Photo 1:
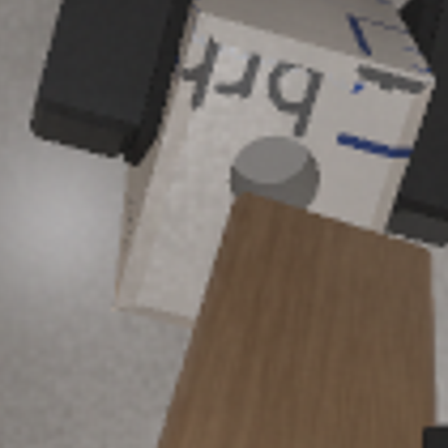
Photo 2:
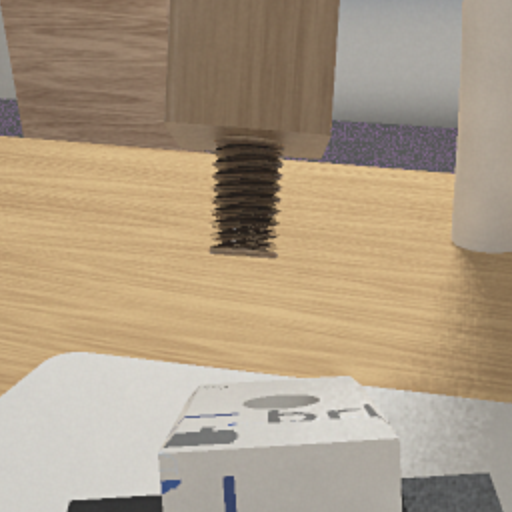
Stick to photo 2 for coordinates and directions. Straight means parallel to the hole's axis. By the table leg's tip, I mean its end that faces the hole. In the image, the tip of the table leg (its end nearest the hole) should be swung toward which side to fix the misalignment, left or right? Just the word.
right

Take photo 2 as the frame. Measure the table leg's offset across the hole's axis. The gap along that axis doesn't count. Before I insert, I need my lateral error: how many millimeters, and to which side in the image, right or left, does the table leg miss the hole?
4 mm, left

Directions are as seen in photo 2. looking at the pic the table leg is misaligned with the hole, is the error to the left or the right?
to the left

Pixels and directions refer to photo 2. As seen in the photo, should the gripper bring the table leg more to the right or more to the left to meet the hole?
It should bring it more to the right.

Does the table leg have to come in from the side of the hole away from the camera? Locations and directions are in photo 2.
Yes

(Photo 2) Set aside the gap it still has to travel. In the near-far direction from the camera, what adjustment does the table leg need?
Move it nearer the camera.

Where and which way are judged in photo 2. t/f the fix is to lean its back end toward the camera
true
